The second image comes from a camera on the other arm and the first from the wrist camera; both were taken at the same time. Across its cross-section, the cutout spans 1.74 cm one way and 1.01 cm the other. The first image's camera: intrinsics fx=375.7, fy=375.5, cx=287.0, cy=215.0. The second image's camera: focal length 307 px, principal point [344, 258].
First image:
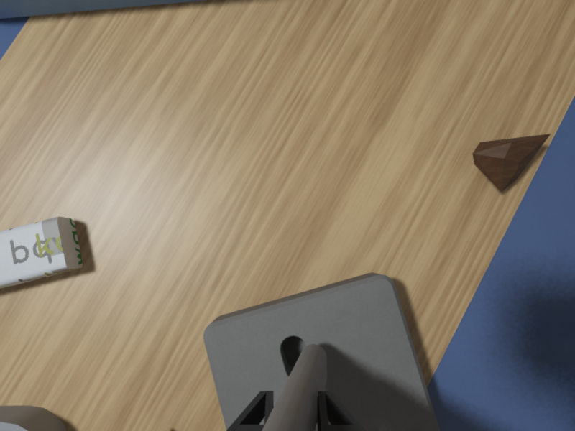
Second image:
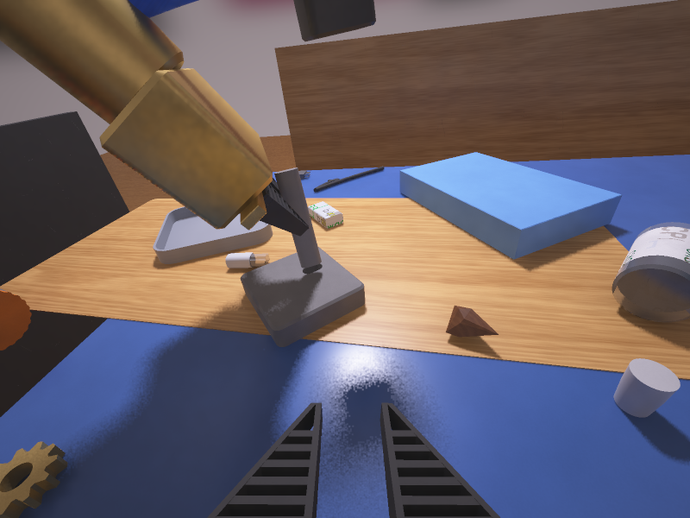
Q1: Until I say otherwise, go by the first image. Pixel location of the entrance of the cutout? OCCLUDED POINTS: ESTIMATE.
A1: [295, 358]
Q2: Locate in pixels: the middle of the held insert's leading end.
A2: [313, 367]
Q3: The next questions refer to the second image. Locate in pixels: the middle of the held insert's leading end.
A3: [311, 263]
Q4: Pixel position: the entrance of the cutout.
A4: [312, 268]
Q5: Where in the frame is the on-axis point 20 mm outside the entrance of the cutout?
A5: [308, 248]
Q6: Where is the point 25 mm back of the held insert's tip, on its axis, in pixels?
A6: [303, 235]
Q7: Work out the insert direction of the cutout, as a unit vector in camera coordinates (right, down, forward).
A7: [0.09, 0.83, 0.56]
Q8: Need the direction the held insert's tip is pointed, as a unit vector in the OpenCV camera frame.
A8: [0.20, 0.90, 0.40]
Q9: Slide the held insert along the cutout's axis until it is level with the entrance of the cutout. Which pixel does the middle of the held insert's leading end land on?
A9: [313, 272]
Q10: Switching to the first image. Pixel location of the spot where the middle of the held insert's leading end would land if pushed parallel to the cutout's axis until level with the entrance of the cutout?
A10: [312, 360]
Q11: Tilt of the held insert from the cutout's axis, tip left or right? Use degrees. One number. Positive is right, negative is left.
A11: 11
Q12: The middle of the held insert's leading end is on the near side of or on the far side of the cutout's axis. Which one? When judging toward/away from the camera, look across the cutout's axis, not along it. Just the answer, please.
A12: Far side
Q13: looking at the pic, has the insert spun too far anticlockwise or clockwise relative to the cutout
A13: clockwise
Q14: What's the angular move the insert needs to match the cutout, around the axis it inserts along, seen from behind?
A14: 16 degrees counterclockwise
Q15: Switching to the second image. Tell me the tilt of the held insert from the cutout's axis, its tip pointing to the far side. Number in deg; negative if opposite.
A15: -11
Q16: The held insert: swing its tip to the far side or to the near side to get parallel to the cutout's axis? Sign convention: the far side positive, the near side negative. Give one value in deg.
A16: 11
